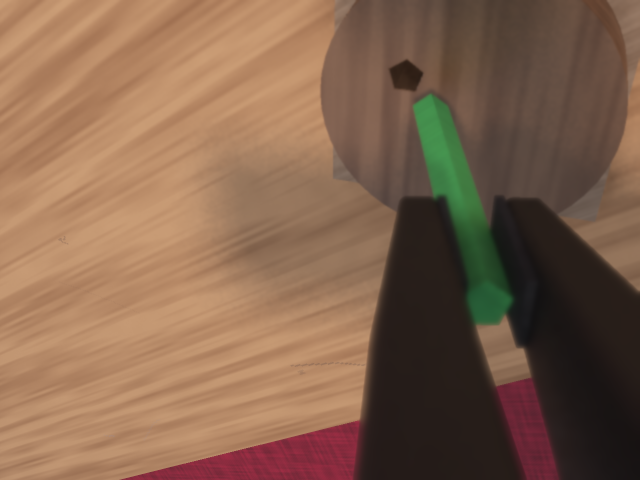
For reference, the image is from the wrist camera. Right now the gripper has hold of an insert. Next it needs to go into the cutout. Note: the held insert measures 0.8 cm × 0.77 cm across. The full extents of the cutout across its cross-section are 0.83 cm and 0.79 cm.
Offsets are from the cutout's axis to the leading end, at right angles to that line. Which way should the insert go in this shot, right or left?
It should go left.
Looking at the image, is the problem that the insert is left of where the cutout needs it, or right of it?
It's right of it.
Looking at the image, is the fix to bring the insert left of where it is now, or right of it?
The fix is to bring it left.
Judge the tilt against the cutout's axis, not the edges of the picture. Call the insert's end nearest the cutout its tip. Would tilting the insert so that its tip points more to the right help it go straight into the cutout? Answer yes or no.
yes
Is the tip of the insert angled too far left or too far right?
Too far left
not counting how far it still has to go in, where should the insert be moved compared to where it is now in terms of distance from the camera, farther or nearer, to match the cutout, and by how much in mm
nearer, 1.4 mm
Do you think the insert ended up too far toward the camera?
No
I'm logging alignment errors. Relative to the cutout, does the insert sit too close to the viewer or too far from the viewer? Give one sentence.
It sits too far from the viewer.
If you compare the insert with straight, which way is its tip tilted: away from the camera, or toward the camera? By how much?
Away from the camera, 12 degrees
